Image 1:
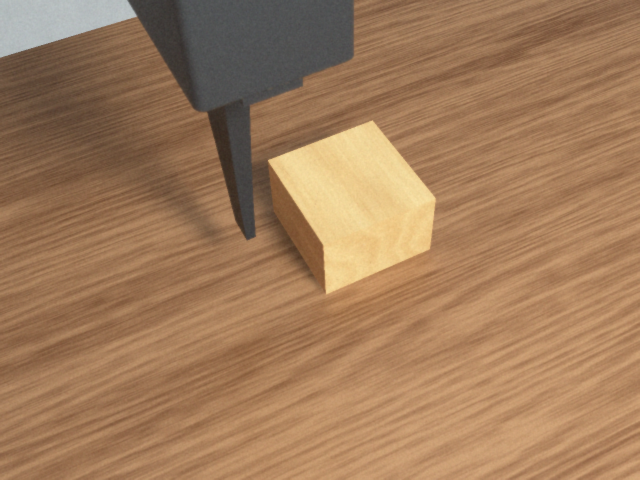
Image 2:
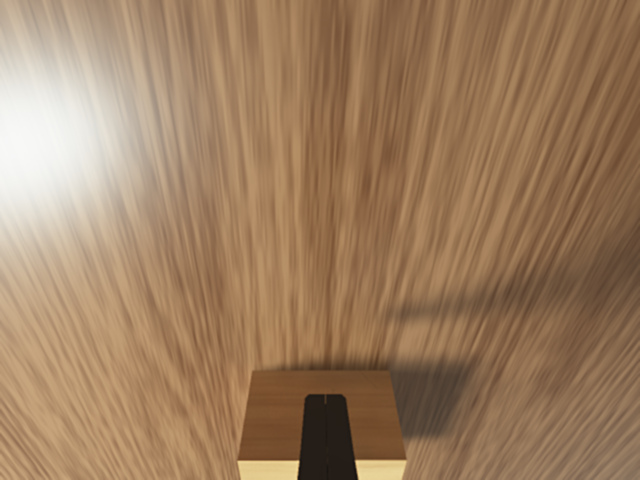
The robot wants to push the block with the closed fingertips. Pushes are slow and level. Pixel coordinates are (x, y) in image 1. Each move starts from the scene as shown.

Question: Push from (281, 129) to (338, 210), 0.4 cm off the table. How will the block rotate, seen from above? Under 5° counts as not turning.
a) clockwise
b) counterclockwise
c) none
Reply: c

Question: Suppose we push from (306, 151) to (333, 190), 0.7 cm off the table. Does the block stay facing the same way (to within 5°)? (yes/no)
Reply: yes

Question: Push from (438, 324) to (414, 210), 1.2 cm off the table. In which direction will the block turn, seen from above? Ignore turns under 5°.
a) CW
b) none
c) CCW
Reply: c

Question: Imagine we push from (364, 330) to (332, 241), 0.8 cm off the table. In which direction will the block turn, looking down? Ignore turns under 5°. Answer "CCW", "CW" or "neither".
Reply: CW

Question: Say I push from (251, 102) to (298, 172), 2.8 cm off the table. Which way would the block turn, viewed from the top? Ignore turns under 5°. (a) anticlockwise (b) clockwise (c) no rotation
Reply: a

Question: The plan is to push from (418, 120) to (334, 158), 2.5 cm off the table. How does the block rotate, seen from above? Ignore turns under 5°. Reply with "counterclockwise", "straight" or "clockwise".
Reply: counterclockwise

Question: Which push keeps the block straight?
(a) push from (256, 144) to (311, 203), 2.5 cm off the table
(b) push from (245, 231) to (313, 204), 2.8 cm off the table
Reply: (b)

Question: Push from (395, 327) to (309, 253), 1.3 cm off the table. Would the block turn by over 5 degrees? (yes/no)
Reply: yes

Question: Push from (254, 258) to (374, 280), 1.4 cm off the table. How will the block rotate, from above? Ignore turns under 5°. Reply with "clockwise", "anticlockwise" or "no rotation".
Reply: anticlockwise

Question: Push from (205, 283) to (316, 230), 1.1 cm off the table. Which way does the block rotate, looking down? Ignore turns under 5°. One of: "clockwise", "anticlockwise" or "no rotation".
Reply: no rotation
